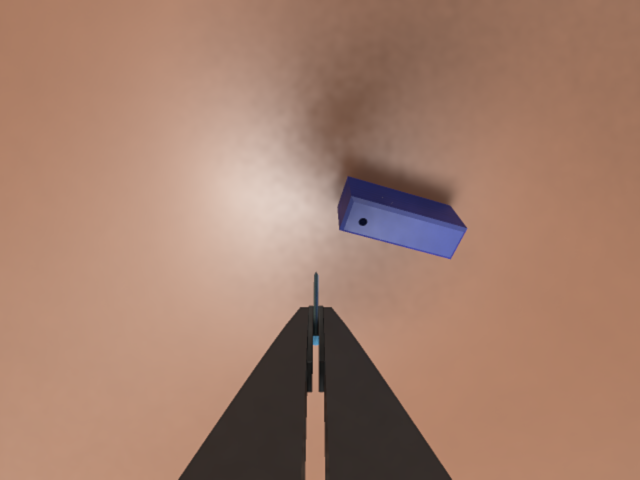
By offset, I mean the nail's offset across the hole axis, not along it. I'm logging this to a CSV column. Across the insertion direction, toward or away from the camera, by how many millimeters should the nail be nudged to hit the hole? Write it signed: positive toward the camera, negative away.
15
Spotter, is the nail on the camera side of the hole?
No
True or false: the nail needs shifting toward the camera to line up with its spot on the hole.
True
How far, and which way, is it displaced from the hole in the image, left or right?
22 mm left
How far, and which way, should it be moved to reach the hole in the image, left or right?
22 mm right
